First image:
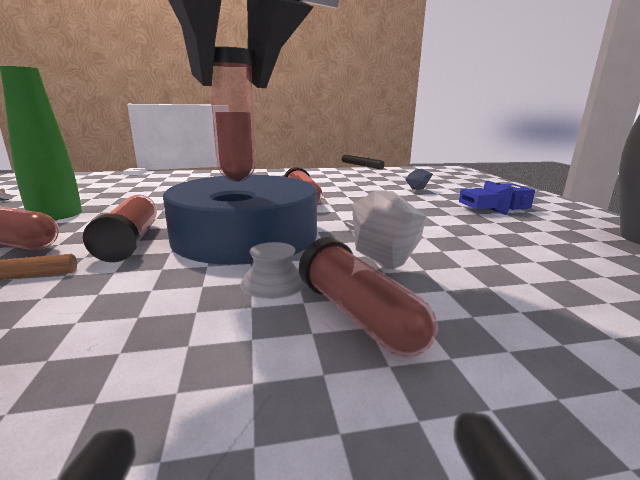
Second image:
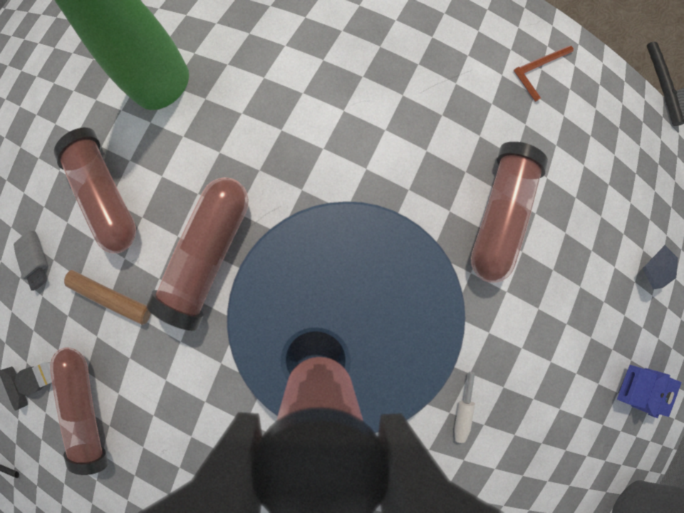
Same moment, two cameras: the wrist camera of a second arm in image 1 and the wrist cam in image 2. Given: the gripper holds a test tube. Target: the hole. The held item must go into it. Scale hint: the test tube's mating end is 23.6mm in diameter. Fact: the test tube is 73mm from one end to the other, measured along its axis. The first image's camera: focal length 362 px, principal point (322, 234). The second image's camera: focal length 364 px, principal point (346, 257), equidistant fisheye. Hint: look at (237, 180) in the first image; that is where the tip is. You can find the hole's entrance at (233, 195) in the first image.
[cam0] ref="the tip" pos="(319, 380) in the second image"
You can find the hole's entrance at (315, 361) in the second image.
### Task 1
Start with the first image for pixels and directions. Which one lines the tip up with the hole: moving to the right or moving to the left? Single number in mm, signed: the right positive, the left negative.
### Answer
-3
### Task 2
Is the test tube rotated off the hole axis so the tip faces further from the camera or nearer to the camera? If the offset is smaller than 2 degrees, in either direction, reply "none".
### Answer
none
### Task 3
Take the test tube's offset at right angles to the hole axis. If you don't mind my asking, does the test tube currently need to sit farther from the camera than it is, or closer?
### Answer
farther
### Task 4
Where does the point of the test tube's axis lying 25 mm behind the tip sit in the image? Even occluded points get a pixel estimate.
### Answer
(234, 139)
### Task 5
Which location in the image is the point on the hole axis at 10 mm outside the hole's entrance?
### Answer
(232, 180)
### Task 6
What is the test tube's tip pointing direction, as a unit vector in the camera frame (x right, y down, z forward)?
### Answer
[-0.02, 0.94, 0.34]
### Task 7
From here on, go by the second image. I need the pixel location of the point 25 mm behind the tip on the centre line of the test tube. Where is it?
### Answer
(319, 402)
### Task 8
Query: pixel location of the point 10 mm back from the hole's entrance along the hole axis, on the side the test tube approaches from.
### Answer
(315, 368)
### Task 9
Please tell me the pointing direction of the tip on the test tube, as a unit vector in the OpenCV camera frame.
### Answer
[-0.07, 0.04, 1.00]
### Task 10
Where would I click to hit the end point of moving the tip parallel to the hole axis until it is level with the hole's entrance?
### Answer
(319, 372)
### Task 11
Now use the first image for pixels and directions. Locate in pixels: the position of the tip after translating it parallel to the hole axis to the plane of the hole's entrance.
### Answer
(238, 196)
